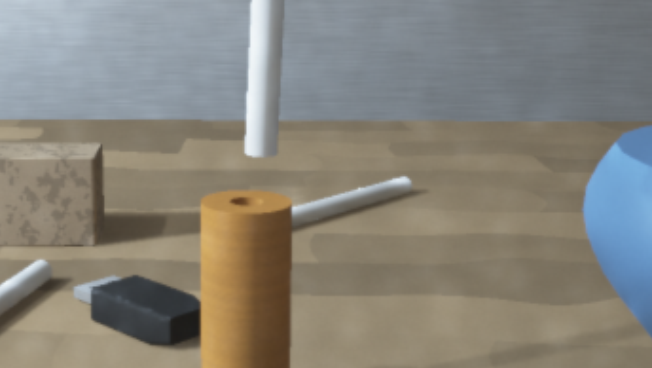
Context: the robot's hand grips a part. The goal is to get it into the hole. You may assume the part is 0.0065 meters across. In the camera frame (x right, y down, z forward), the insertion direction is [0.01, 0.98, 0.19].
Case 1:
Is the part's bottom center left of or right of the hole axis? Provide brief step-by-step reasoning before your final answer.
Bottom at [261, 153], hole at [246, 201]
Gap along the axis ≈ 9.4 mm
Pushed straight in, it lands at [260, 198]
Its miss has a component of 14.6 px right
Scale that way ≈ 4.91 px/mm
Offset = 14.6 / 4.91 = 3.0 mm
So: Right

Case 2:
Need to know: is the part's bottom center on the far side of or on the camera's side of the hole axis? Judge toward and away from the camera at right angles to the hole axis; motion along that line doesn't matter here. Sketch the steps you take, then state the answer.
Bottom at [261, 153], hole at [246, 201]
Gap along the axis ≈ 9.4 mm
Pushed straight in, it lands at [260, 198]
Its miss has a component of 3.3 px away from the camera
Scale that way ≈ 1.24 px/mm
Offset = 3.3 / 1.24 = 2.7 mm
So: Far side

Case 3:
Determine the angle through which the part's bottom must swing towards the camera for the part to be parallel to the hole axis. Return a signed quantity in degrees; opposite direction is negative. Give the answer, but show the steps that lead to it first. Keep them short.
If it were straight, the part would be seen about 78° from end-on
It's seen about 78° from end-on
Its tail end leans 78 - 78 = 0°
So: 0
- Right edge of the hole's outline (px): [262, 201]
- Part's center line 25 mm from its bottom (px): [266, 30]
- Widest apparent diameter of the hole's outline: 33 px
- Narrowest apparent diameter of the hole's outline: 8 px
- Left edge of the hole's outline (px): [229, 201]
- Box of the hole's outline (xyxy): [229, 197, 262, 205]
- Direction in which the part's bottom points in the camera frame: [-0.03, 0.98, 0.20]
